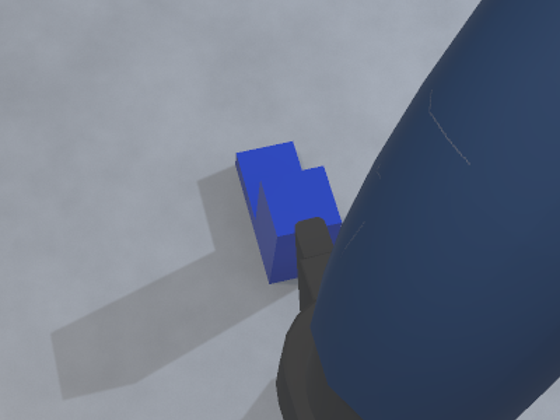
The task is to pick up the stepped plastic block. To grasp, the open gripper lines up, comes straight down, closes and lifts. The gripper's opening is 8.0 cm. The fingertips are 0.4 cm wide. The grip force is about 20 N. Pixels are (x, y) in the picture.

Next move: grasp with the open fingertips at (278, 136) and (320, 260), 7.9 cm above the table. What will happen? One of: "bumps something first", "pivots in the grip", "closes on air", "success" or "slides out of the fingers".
closes on air
